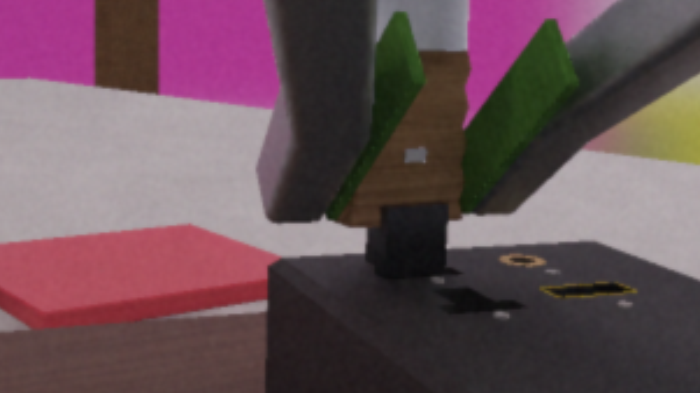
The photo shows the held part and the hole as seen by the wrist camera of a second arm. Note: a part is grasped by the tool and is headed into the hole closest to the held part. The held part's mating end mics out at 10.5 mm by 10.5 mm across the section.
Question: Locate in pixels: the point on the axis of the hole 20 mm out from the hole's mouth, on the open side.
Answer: (418, 134)
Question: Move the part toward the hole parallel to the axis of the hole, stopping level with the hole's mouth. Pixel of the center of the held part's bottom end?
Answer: (396, 269)
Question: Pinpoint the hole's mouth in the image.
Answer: (411, 267)
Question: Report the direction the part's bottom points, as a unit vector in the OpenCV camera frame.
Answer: [-0.05, 0.98, 0.20]
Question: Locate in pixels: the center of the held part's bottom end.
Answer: (396, 268)
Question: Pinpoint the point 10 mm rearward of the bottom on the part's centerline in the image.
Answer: (399, 201)
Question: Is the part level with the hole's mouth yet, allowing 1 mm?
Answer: yes
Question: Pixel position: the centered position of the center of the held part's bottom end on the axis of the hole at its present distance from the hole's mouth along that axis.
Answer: (411, 266)
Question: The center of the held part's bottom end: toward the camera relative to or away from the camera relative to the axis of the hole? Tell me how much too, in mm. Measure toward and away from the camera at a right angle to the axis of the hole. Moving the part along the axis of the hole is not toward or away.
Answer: toward, 2 mm
